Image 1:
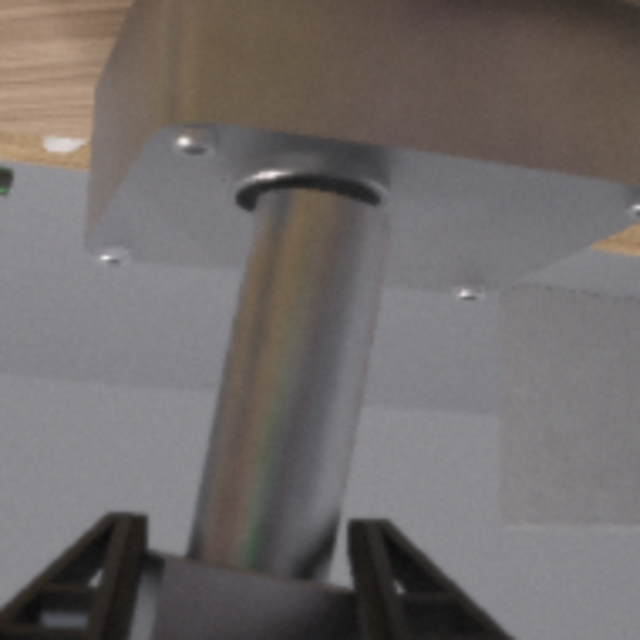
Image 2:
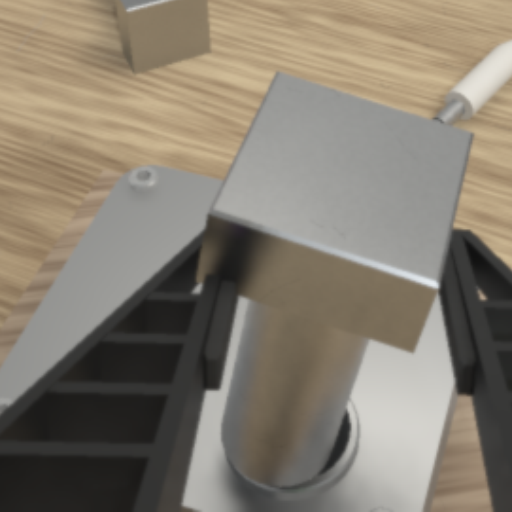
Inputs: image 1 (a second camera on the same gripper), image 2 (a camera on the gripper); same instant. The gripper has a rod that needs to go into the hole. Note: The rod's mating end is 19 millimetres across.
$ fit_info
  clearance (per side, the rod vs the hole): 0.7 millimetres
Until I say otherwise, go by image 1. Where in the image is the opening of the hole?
x=307, y=200
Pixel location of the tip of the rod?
x=325, y=213
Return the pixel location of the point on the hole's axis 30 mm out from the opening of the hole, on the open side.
x=304, y=414
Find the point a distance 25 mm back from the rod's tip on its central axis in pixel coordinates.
x=291, y=391
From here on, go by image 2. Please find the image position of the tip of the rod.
x=277, y=433
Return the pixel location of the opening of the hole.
x=291, y=426
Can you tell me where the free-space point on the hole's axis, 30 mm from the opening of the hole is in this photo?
x=290, y=319
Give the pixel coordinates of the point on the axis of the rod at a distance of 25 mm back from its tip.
x=302, y=342
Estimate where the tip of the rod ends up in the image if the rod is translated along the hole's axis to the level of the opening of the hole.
x=277, y=442
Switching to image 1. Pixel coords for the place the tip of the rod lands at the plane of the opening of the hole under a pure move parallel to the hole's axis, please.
x=325, y=194
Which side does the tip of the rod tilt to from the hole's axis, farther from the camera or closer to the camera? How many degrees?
1 deg closer
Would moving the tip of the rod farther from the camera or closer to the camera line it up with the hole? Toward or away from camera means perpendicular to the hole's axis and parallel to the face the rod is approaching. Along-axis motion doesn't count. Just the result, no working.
farther
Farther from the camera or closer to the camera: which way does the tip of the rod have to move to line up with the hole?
farther
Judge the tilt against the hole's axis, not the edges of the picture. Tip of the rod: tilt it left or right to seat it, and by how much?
Left by 10°
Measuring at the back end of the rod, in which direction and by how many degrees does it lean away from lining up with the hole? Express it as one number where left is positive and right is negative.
+10°
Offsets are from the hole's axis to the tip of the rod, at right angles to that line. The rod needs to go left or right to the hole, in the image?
Left
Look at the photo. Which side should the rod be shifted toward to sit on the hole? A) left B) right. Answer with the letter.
A
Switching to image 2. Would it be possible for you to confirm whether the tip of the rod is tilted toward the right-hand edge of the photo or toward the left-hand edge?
It is tilted toward the left-hand edge.
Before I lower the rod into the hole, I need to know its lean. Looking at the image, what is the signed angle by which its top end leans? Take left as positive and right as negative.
-10°
